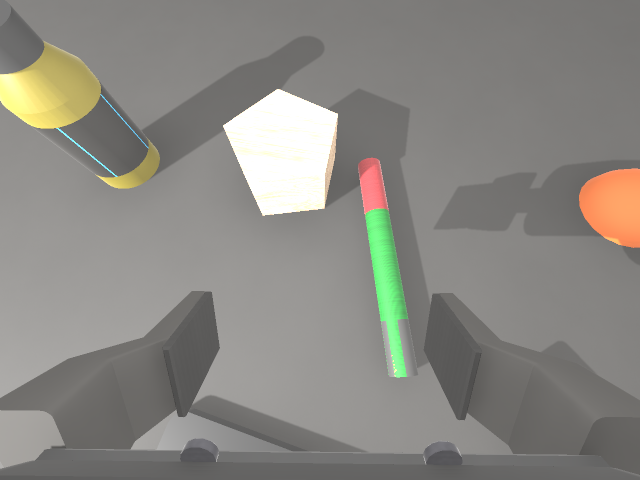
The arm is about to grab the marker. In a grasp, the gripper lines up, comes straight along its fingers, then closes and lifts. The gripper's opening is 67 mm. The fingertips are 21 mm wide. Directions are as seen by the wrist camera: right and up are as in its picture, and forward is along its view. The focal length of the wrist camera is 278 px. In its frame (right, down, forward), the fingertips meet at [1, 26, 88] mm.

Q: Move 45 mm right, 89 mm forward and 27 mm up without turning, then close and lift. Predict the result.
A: It's held firmly, and lifts cleanly.

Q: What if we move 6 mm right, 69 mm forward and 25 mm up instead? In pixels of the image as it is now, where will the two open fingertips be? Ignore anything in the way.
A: [271, 241] and [390, 241]

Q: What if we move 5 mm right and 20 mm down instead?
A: [233, 383] and [444, 385]

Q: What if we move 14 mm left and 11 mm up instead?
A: [173, 287] and [384, 288]

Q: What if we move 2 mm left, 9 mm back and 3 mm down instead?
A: [198, 339] and [432, 341]

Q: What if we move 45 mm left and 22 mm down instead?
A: [75, 388] and [285, 391]

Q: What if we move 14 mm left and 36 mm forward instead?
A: [214, 297] and [364, 298]

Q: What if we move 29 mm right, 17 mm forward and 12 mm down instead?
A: [310, 338] and [486, 339]

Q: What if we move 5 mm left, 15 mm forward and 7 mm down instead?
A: [218, 329] and [398, 330]
